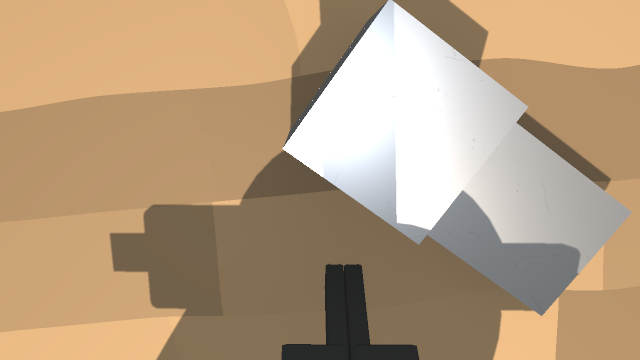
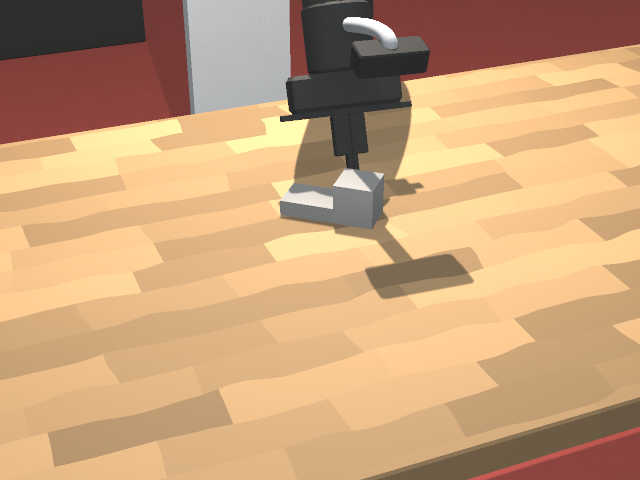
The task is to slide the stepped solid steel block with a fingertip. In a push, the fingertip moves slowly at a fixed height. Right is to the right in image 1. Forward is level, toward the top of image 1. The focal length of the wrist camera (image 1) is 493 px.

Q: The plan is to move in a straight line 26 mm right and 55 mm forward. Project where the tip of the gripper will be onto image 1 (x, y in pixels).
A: (439, 84)

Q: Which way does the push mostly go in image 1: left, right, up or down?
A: up

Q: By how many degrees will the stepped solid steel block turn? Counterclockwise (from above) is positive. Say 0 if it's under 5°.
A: -22
